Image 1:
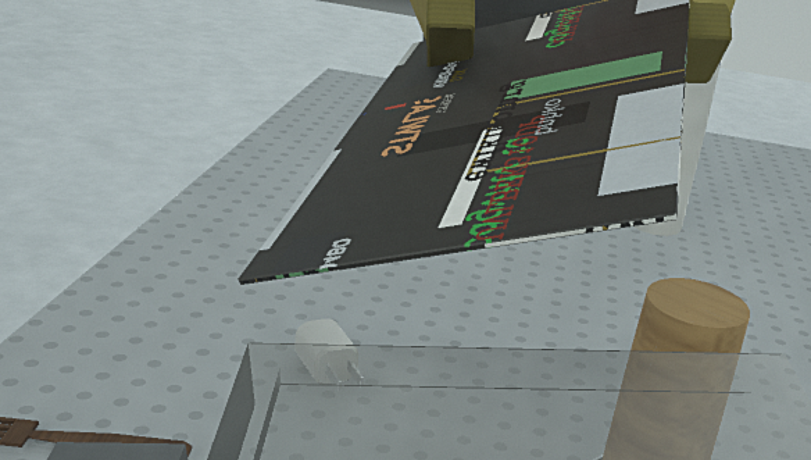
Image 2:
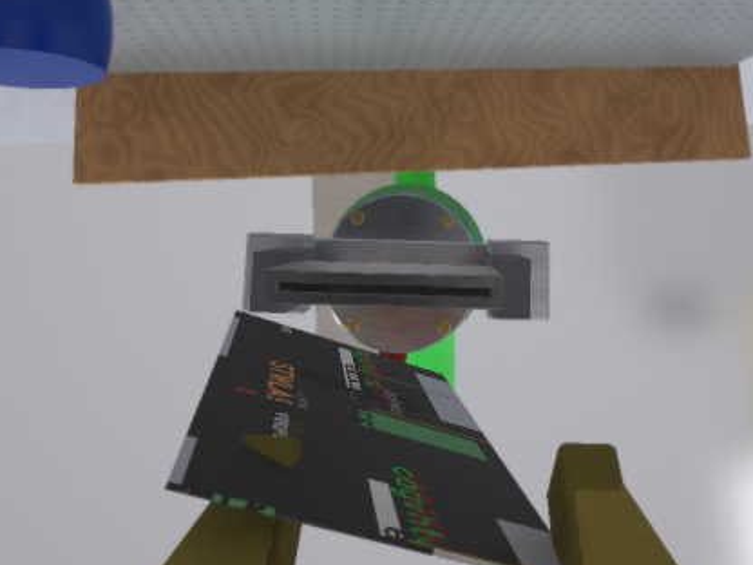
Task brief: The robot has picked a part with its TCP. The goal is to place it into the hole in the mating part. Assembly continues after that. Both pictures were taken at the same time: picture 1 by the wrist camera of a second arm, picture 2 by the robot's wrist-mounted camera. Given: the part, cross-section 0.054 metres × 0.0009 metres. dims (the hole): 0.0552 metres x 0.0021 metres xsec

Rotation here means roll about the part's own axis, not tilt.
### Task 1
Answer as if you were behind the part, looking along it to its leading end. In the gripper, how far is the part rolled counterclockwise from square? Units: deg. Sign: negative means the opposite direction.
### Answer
-19
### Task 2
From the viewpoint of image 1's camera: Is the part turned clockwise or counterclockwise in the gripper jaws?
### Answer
counterclockwise
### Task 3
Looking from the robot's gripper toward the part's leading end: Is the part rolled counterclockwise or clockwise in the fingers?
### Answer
clockwise
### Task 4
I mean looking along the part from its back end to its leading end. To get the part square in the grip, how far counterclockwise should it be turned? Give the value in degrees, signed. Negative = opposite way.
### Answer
19
